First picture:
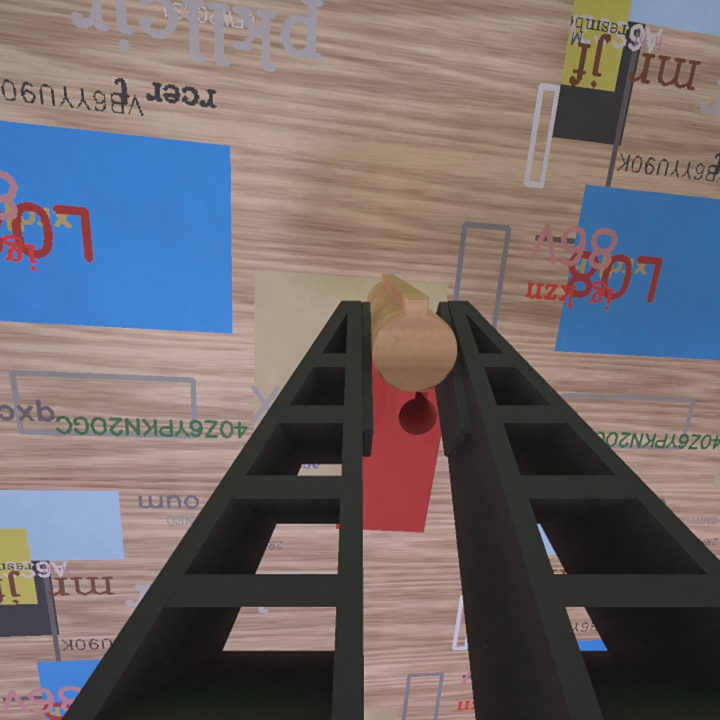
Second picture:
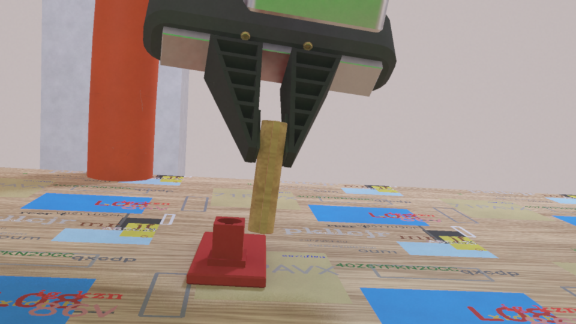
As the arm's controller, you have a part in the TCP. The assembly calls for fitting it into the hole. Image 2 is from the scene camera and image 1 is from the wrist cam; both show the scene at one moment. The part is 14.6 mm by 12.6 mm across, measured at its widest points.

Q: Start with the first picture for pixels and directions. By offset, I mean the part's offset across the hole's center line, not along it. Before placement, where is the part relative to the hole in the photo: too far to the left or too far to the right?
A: It's too far to the left.

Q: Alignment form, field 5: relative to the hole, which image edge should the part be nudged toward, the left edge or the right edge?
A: Right edge

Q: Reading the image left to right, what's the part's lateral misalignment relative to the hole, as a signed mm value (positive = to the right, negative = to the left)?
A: -12.2 mm

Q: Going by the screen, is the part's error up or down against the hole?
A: The error is up on the screen.

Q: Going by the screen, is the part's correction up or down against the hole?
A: The correction is down on the screen.

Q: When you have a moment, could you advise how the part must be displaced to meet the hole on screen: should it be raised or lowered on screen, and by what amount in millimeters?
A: Lowered, 39.0 mm

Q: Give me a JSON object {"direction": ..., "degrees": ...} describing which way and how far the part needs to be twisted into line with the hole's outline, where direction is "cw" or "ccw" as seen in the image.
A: {"direction": "cw", "degrees": 7}

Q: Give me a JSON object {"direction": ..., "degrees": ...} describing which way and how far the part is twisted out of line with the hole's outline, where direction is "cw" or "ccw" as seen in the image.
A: {"direction": "ccw", "degrees": 7}

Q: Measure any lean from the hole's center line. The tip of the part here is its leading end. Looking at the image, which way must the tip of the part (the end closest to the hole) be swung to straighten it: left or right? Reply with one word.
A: left

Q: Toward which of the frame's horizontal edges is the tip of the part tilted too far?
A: Toward the top edge

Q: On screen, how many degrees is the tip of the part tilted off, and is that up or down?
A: 6°, up
